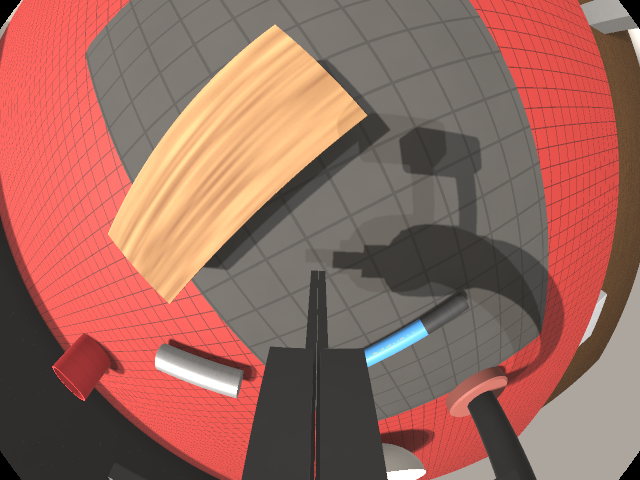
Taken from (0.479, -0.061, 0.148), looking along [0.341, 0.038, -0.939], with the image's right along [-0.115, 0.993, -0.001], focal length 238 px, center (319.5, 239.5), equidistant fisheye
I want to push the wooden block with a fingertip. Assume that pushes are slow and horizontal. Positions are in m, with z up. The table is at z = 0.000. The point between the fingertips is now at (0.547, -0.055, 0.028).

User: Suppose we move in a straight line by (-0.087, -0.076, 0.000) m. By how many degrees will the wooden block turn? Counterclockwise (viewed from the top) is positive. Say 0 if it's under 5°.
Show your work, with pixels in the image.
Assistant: The push goes from (318, 279) to (196, 115).
In the image, it goes mostly up.
The center of mass is at (220, 174).
The push's line passes right of the center of mass.
Pushing up, right of the center of mass, turns it counterclockwise.
Answer: 42

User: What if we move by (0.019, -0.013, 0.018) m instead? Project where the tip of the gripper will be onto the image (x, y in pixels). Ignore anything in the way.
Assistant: (289, 322)

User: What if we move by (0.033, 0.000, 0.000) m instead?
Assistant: (312, 323)

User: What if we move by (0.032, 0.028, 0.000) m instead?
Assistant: (355, 325)

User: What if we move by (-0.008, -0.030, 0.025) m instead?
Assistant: (257, 282)

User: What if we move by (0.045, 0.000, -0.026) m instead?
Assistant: (311, 313)
